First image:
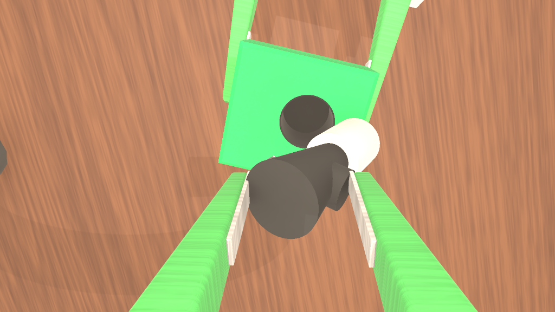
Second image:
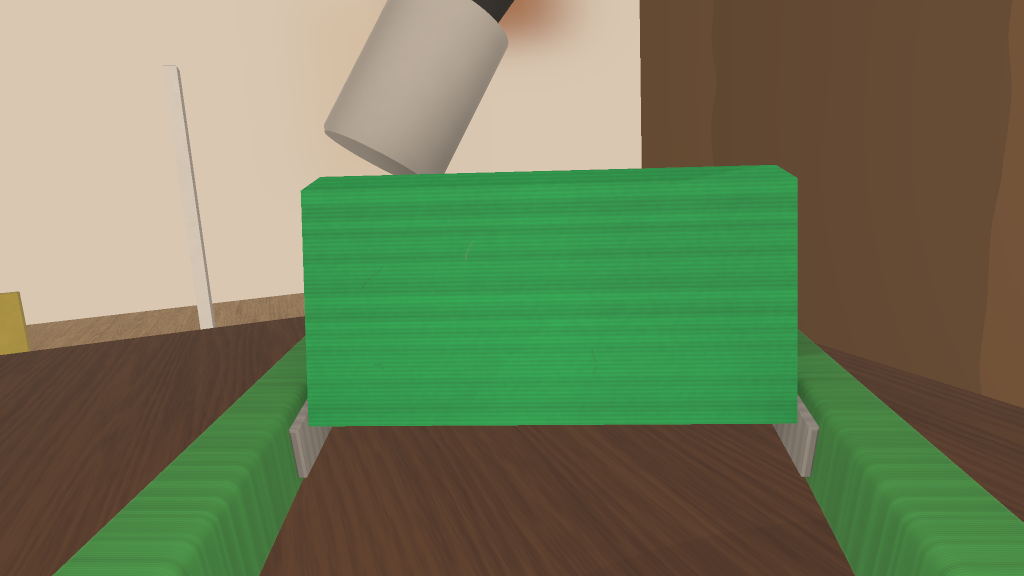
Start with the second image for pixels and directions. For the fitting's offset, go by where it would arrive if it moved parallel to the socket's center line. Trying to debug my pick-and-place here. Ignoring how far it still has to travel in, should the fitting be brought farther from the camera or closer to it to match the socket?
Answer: Closer

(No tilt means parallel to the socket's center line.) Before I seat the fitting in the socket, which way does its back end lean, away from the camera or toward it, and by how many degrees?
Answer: Away from the camera, by 2 degrees.

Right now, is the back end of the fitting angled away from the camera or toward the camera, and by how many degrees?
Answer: Away from the camera, 2 degrees

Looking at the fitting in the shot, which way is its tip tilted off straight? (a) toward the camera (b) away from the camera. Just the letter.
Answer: a

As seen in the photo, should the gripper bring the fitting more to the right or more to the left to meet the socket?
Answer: It should bring it more to the right.

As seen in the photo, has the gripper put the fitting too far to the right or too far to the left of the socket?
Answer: It has put it too far to the left.

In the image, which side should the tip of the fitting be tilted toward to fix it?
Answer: Right

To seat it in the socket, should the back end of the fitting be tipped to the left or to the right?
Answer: left

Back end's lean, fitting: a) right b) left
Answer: a
